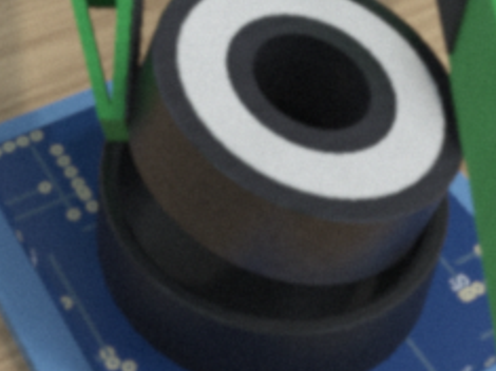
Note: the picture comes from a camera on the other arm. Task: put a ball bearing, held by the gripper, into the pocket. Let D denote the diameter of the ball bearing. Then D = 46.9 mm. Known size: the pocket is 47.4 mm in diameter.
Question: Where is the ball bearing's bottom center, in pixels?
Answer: (279, 144)
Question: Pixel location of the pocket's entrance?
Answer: (273, 175)
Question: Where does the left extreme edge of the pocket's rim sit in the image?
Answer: (122, 143)
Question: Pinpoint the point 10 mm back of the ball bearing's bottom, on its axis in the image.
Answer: (301, 100)
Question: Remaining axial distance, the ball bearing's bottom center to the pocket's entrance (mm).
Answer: 7.4 mm
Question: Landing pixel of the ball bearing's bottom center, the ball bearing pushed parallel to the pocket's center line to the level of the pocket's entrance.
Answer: (273, 175)
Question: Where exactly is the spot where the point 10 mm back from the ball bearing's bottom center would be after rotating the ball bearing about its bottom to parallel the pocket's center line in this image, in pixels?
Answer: (287, 99)
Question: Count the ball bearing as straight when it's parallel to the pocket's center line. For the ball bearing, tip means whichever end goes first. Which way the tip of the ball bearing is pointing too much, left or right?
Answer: It points too much to the left.
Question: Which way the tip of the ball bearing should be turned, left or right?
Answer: It should be turned to the right.
